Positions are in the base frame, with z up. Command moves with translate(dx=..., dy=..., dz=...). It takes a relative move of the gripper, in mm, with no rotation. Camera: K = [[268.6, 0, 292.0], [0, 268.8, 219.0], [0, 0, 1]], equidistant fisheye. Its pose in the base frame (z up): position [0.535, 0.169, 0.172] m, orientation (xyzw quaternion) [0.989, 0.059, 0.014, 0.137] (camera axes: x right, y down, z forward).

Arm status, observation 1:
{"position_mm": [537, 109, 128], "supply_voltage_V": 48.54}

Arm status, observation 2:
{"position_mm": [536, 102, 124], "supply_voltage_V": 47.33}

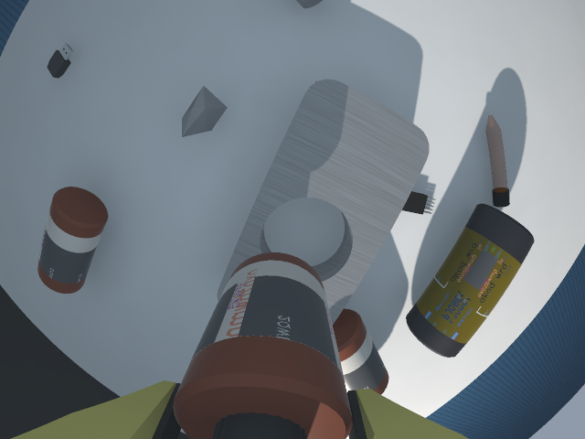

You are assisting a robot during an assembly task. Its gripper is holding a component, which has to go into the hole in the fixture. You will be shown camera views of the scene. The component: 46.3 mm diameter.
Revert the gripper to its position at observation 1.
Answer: translate(dx=1, dy=7, dz=4)
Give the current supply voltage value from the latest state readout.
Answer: 47.33 V
